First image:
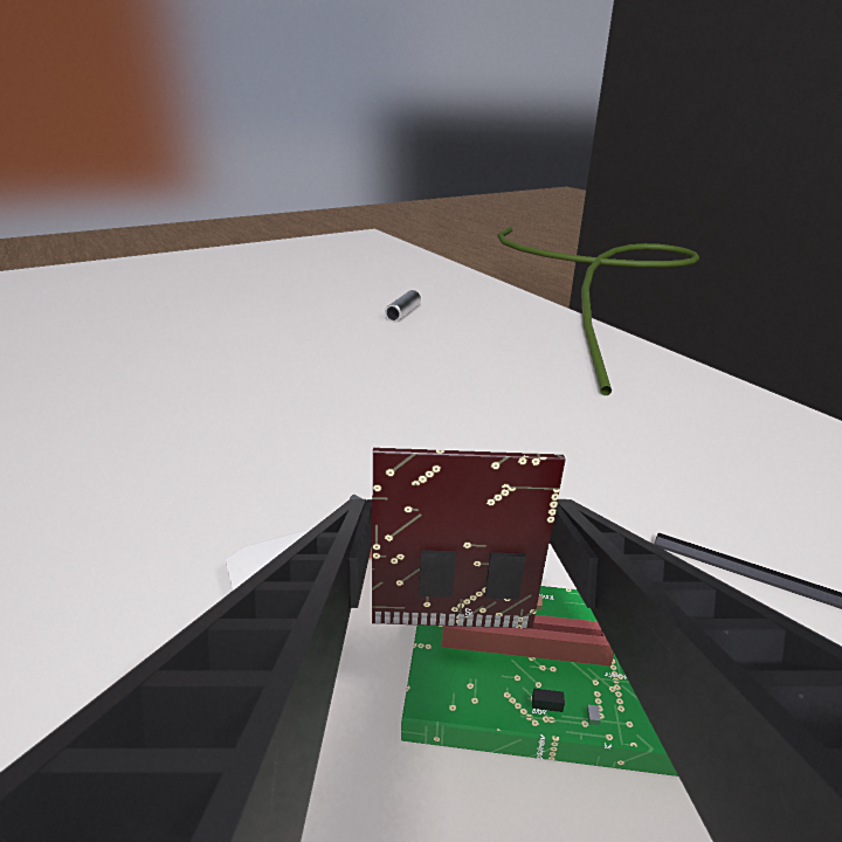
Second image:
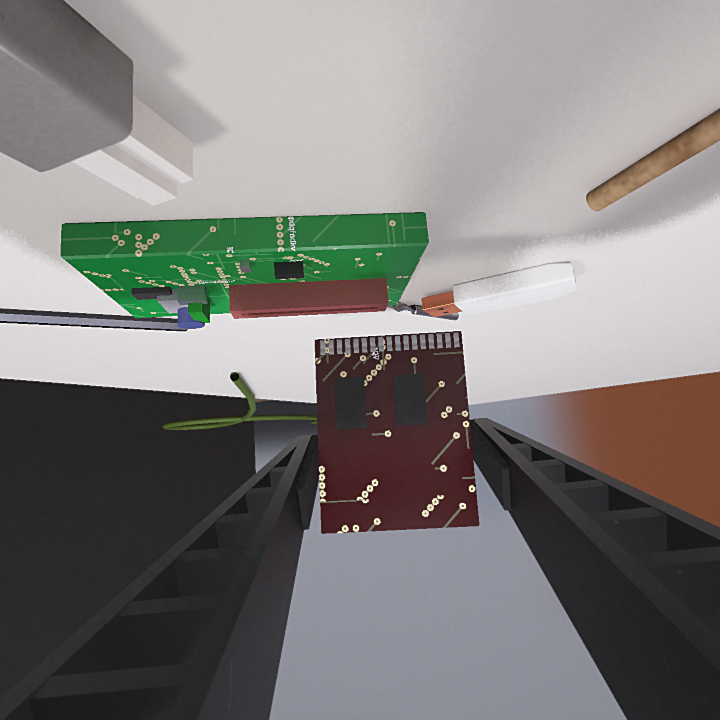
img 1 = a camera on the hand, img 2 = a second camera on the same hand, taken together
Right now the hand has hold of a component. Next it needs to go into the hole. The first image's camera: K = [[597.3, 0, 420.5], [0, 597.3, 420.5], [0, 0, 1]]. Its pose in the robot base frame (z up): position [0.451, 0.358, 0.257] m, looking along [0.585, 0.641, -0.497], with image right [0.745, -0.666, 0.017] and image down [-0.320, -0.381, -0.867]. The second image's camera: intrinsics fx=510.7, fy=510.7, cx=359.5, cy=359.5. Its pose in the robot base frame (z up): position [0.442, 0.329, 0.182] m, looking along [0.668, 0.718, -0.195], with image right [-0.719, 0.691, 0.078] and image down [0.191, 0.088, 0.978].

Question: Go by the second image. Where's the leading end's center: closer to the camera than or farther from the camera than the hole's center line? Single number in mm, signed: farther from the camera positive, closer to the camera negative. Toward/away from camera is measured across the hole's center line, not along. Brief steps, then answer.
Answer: The second image: leading end at (387, 335), hole at (310, 311)
The first image: leading end at (452, 623), hole at (527, 625)
Let g be the gap along the axis, d the offset away from the second image's camera, and s the offset to the right in the second image
s ≈ 18.9 mm
In the second image it looks 6.8 mm out along the axis: 0.96 g + 0.29 d - 0.02 s = 6.8
In the first image it looks -3.2 mm out along the axis: 0.68 g + 0.72 d - 0.17 s = -3.2
Solving: g = 10.5 mm, d = -9.9 mm
So: -9.9

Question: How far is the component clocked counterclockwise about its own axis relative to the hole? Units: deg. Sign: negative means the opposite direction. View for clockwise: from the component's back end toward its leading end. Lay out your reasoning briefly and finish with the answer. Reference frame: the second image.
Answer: Across its leading end, its midline runs from (314, 339) to (460, 331)
Matched to the hole, that would run from (314, 337) to (459, 333)
So it's rolled about 7° counterclockwise
So: 7

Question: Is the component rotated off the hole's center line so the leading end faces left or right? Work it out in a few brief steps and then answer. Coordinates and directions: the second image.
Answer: Leading end at (387, 335)
30 mm back along its center line: (395, 461)
If it were straight, that would be at (399, 461)
The difference has a component of 3.4 px left
At about 4.33 px/mm, that's 3.4 / 4.33 = 0.8 mm
Its back end leans asin(0.8 / 30) = 2° that way, so its leading end points right
So: right

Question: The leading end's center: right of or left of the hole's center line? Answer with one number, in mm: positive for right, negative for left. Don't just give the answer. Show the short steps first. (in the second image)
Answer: Leading end at (387, 335), hole at (310, 311)
Gap along the axis ≈ 10.6 mm
Pushed straight in, it lands at (383, 293)
Its miss has a component of 74.2 px right
Scale that way ≈ 3.92 px/mm
Offset = 74.2 / 3.92 = 18.9 mm
So: 18.9

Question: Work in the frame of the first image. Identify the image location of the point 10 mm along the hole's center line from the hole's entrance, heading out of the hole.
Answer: (532, 595)

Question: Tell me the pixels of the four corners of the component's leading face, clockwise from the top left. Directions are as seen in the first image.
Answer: (372, 618), (531, 623), (532, 629), (371, 624)

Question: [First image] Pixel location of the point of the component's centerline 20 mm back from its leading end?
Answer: (458, 555)

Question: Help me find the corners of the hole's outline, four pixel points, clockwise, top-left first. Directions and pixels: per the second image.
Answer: (241, 313), (377, 306), (376, 309), (242, 315)

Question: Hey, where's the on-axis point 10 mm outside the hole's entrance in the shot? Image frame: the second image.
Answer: (312, 348)

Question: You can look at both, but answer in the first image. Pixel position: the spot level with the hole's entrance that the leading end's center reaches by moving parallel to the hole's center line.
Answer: (450, 656)
